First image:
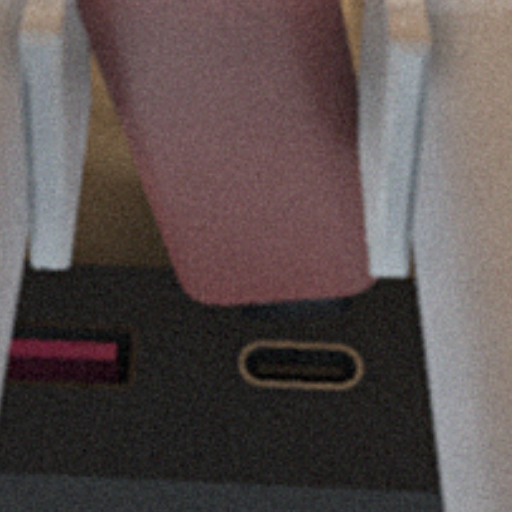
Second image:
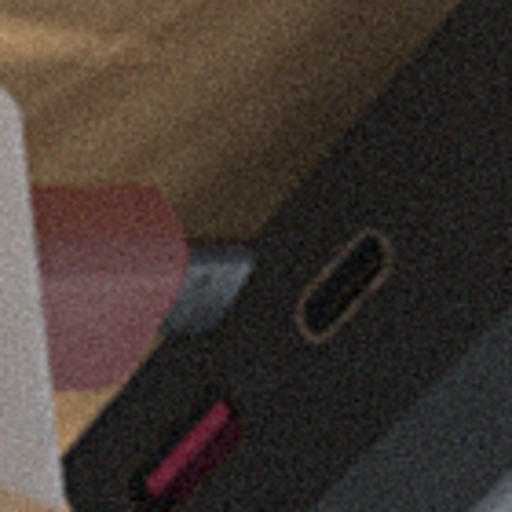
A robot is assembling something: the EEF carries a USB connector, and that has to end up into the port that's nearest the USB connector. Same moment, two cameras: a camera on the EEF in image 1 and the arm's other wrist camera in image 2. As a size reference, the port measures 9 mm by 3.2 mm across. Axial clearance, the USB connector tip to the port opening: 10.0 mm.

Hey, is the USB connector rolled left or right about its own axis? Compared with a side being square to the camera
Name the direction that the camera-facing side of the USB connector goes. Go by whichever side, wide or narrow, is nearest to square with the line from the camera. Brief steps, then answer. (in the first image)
Across its tip, its midline runs from [242, 309] to [352, 301]
Square to the camera, that would run from [243, 320] to [350, 290]
So it's rolled about 13° left
Answer: Left
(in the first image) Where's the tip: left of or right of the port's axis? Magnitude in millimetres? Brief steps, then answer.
Tip at [297, 305], port at [300, 365]
Gap along the axis ≈ 10.0 mm
Pushed straight in, it lands at [291, 369]
Its miss has a component of 9.2 px left
Scale that way ≈ 12.82 px/mm
Offset = 9.2 / 12.82 = 0.7 mm
Answer: Left, 0.7 mm
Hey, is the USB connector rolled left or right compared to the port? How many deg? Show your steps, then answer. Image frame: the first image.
Across its tip, its midline runs from [242, 309] to [352, 301]
Matched to the port, that would run from [242, 308] to [352, 303]
So it's rolled about 1° right
Answer: Right, 1°
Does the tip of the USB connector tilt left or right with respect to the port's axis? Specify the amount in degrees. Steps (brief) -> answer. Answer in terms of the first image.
Tip at [297, 305]
30 mm back along its center line: [225, 54]
If it were straight, that would be at [321, 57]
The difference has a component of 96.1 px left
At about 16.73 px/mm, that's 96.1 / 16.73 = 5.7 mm
Its tail end leans asin(5.7 / 30) = 11° that way, so its tip points right
Answer: Right, 11°
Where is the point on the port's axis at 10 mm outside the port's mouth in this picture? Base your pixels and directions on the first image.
[307, 302]
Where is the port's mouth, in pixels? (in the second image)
[343, 285]
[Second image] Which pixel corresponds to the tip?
[227, 284]
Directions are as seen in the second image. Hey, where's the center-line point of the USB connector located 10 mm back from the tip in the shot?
[94, 288]
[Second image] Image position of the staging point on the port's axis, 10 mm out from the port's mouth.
[232, 272]
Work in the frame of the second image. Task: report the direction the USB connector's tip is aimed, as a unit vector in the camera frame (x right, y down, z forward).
[0.92, 0.01, 0.40]
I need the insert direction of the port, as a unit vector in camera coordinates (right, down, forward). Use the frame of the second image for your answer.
[0.84, 0.14, 0.53]
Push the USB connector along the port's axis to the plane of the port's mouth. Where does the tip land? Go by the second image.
[339, 297]
